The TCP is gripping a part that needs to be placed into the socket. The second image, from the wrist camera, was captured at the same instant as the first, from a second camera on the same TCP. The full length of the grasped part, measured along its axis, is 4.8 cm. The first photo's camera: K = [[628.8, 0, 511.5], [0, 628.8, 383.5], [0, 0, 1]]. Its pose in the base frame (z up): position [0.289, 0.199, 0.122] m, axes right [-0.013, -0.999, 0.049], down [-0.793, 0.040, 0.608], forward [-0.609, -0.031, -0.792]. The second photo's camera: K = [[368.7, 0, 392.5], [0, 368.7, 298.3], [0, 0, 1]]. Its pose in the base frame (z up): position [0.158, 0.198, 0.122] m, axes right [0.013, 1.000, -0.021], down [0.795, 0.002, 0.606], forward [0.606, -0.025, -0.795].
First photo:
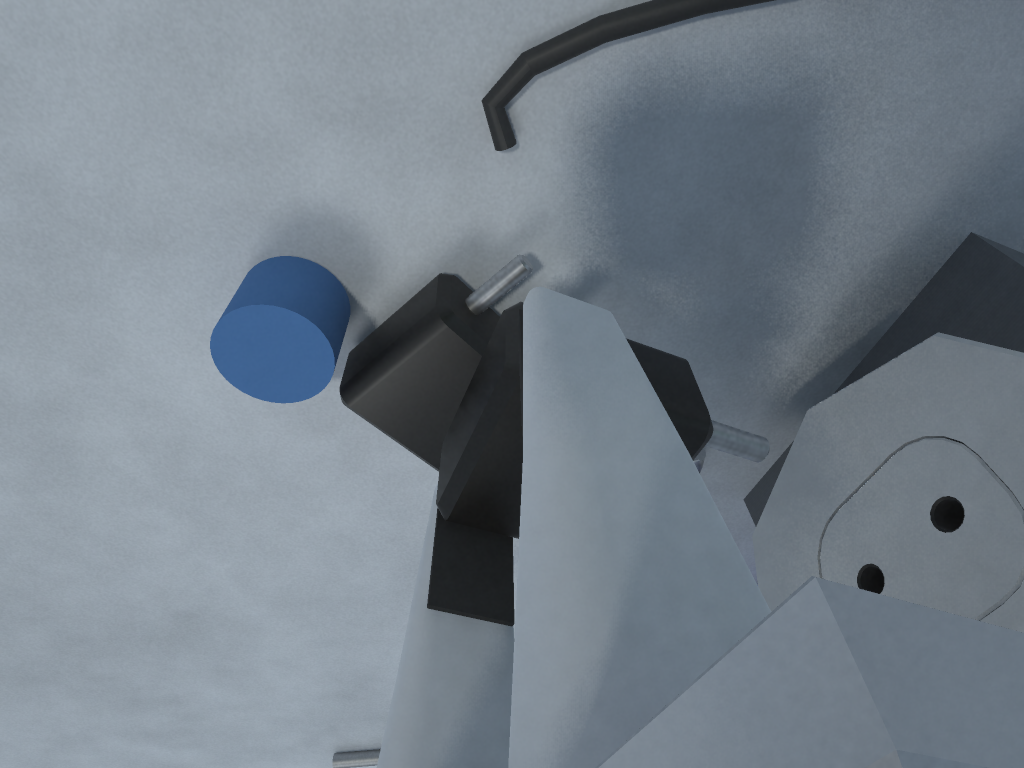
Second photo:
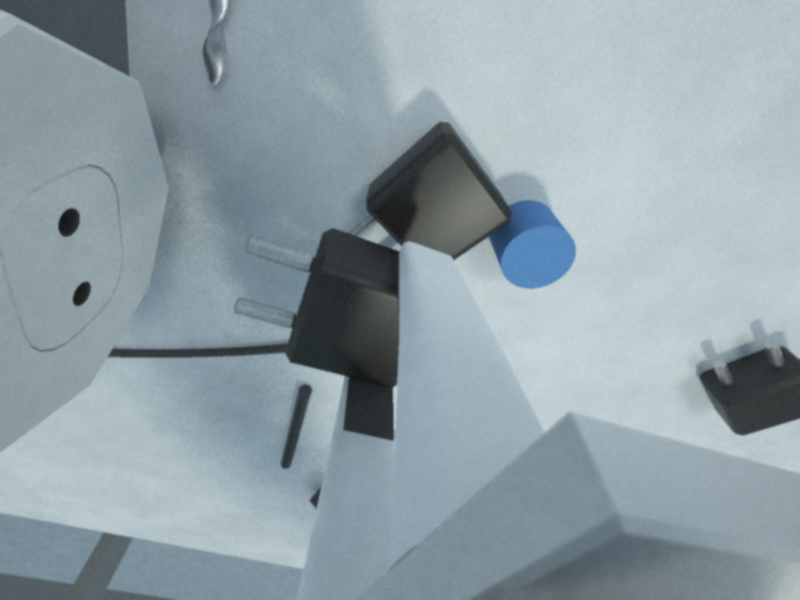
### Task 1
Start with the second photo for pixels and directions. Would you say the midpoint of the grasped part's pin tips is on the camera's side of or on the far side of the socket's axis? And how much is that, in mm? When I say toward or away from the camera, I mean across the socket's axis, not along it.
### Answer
Far side, 4.2 mm

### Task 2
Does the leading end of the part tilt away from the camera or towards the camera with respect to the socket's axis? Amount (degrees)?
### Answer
Towards, 2°

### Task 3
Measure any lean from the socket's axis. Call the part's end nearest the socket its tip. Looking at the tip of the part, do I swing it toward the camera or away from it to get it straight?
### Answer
Away
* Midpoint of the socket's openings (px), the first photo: (906, 549)
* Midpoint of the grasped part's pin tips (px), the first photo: (729, 487)
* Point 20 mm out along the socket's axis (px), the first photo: (813, 526)
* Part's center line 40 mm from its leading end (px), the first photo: (517, 424)
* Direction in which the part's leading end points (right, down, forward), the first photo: [0.93, 0.29, 0.24]
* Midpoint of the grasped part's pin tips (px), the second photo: (241, 276)
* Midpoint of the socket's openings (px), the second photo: (76, 260)
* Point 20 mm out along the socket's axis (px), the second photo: (174, 288)
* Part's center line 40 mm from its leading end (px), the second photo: (393, 321)
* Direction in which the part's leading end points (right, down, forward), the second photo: [-0.93, -0.29, -0.24]
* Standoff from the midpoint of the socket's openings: 31.8 mm
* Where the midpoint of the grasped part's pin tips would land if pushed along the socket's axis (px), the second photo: (98, 233)
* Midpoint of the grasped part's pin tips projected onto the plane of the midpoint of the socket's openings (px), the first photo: (874, 523)
